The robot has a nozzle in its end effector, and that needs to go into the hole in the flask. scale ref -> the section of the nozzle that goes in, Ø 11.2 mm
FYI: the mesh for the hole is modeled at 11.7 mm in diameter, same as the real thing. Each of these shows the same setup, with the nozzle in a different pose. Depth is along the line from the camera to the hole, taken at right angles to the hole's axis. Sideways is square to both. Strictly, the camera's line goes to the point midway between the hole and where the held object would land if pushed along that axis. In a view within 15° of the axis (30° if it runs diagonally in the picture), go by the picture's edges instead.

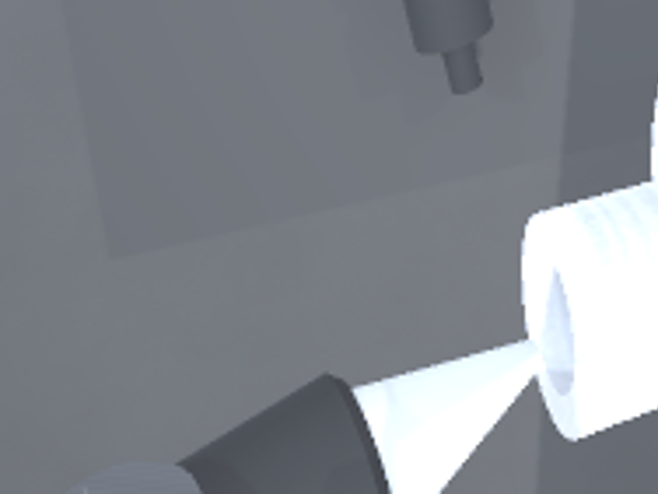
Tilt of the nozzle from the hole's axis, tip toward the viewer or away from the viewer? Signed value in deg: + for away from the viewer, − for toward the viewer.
2
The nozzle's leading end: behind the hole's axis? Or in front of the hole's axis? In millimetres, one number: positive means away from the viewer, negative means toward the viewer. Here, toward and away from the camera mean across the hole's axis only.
-4
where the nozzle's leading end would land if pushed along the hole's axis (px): [568, 341]

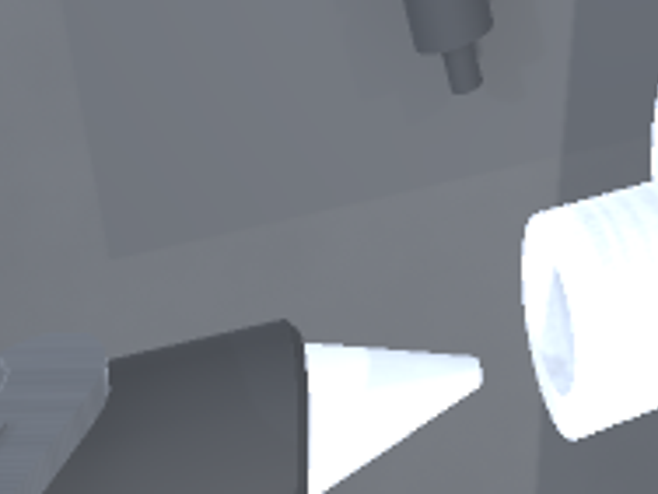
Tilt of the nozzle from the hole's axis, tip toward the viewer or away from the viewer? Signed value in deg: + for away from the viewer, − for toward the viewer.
3
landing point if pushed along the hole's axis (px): [552, 345]

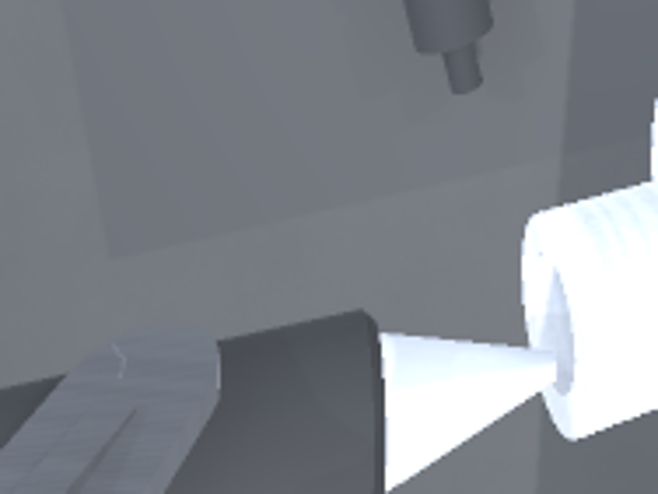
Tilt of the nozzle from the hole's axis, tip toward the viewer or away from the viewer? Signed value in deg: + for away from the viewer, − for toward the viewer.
-2
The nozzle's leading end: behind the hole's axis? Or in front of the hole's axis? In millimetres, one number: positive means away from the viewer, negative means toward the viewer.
-2
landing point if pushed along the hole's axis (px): [566, 360]

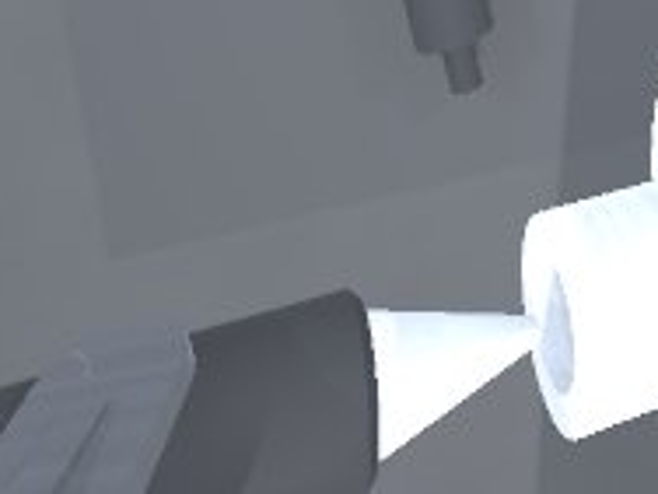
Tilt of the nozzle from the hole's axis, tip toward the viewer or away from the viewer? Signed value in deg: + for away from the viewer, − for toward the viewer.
0
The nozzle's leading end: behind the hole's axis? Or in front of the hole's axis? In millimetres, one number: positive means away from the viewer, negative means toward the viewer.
0
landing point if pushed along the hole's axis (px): [552, 323]
